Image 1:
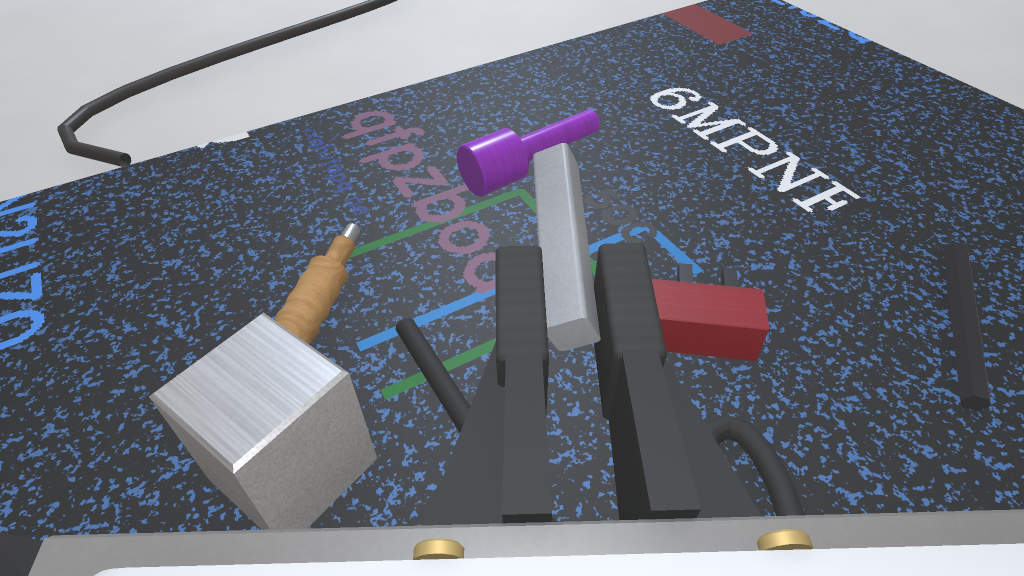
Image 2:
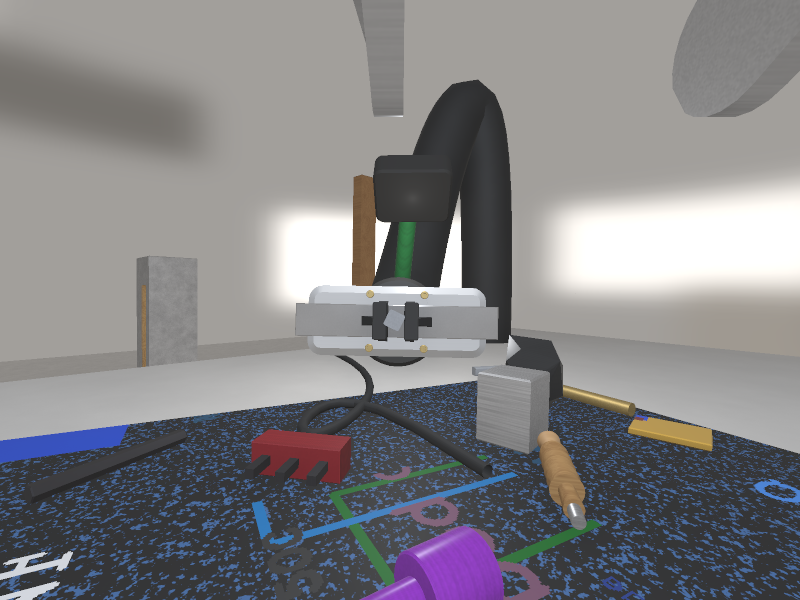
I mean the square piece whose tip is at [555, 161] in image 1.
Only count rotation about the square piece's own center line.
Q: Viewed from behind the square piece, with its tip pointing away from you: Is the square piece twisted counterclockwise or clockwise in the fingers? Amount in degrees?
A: counterclockwise, 24.4 deg
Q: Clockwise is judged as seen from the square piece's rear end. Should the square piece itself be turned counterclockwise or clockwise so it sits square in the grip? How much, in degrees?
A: clockwise, 24.4 deg
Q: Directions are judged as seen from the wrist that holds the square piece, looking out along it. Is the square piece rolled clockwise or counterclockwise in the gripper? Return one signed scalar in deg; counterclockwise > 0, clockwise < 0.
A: 24.4
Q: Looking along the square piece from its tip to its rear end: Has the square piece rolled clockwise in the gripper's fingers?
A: yes
